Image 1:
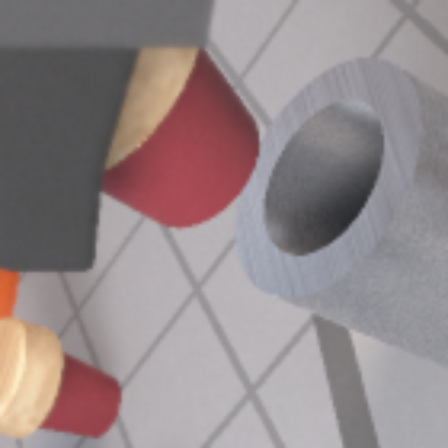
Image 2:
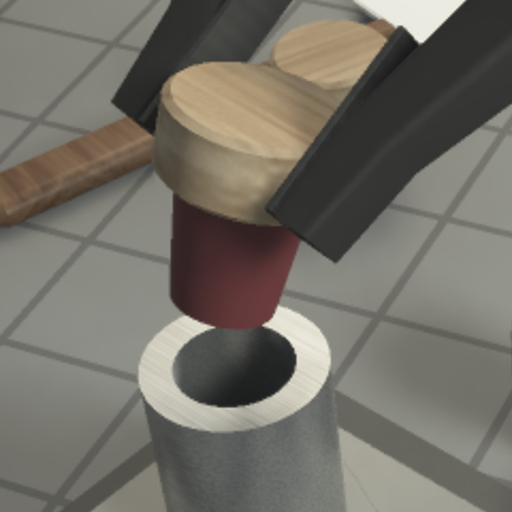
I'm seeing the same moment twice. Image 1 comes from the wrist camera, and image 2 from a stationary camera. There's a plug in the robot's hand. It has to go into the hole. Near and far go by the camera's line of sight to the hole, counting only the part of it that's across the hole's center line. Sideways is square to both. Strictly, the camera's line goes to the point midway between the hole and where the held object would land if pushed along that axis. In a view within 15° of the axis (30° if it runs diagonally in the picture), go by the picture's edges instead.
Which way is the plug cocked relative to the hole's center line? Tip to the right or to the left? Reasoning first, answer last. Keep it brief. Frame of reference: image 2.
Tip at (222, 299)
30 mm back along its center line: (260, 107)
If it were straight, that would be at (194, 121)
The difference has a component of 67.9 px to the right
At about 7.67 px/mm, that's 67.9 / 7.67 = 8.9 mm
Its rear end leans asin(8.9 / 30) = 17° that way, so its tip points to the left
So: left

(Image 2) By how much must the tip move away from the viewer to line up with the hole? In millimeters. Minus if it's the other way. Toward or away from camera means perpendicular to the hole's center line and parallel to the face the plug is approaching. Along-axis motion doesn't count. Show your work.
Image 2: tip at (222, 299), hole at (234, 364)
Image 1: tip at (197, 163), hole at (320, 178)
Let g be the gap along the axis, d the offset away from image 2's camera, and s the offset to the right in image 2
s ≈ -0.2 mm
In image 2 it looks 9.3 mm out along the axis: 0.75 g + 0.66 d = 9.3
In image 1 it looks 4.4 mm across the axis (down is positive): -0.95 d - 0.31 s = 4.4
Solving: g = 16.4 mm, d = -4.6 mm
So: 4.6

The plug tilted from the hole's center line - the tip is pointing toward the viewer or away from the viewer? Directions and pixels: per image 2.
toward

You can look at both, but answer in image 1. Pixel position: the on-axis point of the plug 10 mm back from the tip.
(146, 118)

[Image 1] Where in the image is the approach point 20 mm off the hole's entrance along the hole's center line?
(186, 111)

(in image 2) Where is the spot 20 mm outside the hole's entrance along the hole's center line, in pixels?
(217, 260)

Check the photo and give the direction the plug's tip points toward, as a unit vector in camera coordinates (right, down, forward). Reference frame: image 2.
[-0.24, 0.77, 0.59]

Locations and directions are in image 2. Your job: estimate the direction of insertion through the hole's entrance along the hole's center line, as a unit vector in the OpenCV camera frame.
[0.03, 0.68, 0.73]

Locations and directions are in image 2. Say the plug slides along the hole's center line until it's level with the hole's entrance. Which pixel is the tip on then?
(236, 384)

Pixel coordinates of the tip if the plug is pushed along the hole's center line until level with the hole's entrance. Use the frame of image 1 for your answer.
(307, 215)

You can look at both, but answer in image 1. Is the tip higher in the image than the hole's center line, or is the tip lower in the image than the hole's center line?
lower
